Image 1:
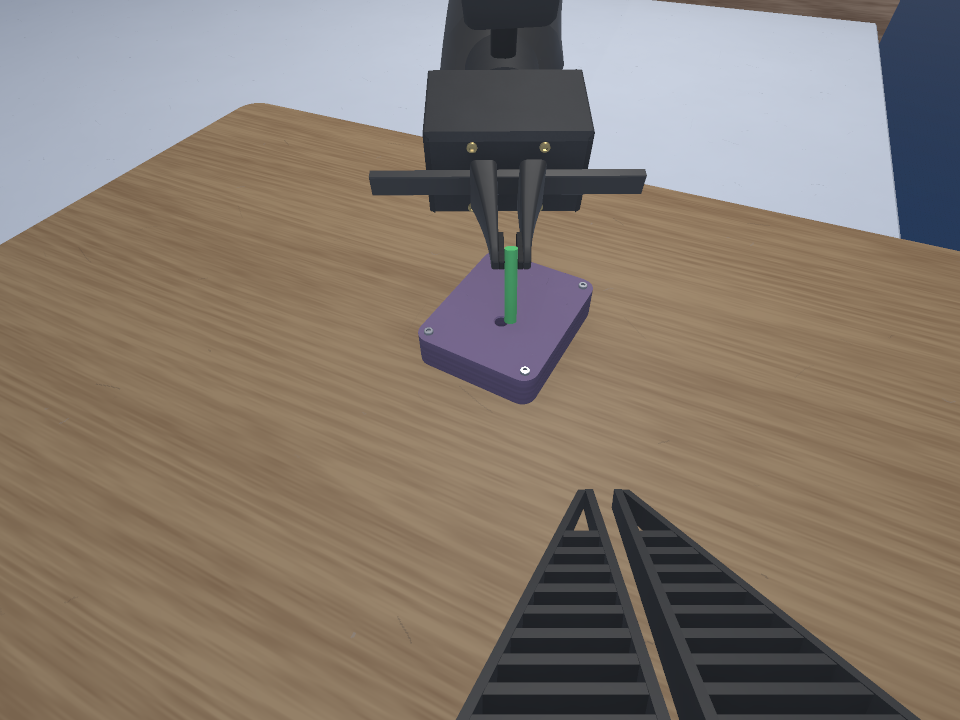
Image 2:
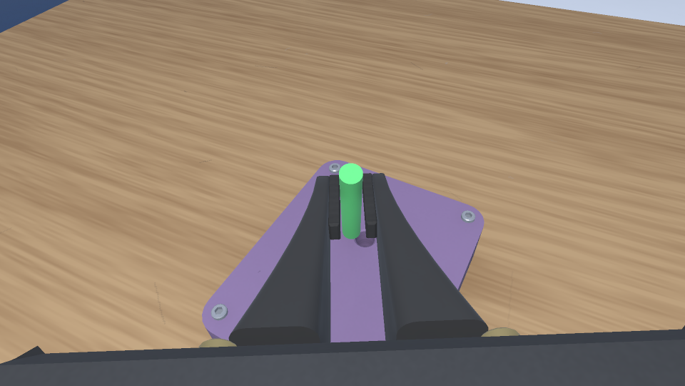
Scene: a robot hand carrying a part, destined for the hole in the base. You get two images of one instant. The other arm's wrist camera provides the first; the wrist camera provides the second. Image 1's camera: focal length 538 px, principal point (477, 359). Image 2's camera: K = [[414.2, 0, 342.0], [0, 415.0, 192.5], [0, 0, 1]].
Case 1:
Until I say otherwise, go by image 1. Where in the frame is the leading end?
(510, 320)
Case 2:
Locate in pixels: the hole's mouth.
(501, 321)
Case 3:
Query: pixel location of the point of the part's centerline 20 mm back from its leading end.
(510, 281)
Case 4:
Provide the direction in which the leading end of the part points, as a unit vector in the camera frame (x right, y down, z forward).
[0.02, 0.84, 0.54]
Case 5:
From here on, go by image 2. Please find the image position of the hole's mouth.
(365, 237)
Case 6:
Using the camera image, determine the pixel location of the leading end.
(351, 230)
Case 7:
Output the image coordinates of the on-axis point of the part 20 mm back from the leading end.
(351, 202)
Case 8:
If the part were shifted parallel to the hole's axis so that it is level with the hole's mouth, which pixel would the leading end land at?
(351, 233)
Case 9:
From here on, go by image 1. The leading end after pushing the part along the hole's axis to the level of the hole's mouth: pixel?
(510, 323)
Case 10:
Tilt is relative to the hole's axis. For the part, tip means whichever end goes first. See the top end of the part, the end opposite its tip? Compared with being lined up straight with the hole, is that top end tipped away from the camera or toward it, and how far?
Away from the camera, 15 degrees.
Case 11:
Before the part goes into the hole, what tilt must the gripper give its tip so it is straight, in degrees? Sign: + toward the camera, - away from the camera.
-15°
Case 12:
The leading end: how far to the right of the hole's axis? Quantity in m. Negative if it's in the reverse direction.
0.0043
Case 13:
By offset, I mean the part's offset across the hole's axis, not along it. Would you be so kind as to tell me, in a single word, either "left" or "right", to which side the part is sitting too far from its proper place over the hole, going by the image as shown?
right
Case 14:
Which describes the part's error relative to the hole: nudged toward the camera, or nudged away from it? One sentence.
It's nudged toward the camera.
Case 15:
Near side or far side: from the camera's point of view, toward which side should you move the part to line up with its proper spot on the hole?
Far side
